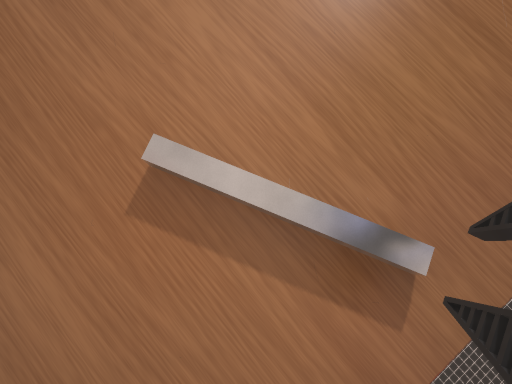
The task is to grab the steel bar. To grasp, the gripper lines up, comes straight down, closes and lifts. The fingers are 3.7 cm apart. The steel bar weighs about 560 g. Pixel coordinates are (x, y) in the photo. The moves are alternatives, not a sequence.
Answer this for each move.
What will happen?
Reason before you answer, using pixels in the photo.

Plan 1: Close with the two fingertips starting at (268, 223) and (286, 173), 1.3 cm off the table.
Way in: clear.
The fingers overlap it by 0.5 cm from their tips.
Width at the pads: 1.9 cm
Once gripped, the pads press on it head-on.
Weight: about 560 g
Center of mass: (283, 203), 0.5 cm horizontally from the middle of where it's gripped
The pads can hold that.
Answer: It's held firmly, and lifts cleanly.

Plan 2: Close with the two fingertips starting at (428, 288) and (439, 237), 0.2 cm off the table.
Way in: clear.
Between the pads: nothing. They close 0.5 cm to the side of it.
Answer: The fingers miss it, and close on air.

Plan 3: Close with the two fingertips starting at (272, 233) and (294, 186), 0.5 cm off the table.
Way in: clear.
The fingers overlap it by 1.3 cm from their tips.
Width at the pads: 1.9 cm
Once gripped, the pads press on it head-on.
Weight: about 560 g
Center of mass: (283, 203), 0.2 cm horizontally from the middle of where it's gripped
The pads can hold that.
Answer: It's held firmly, and lifts cleanly.
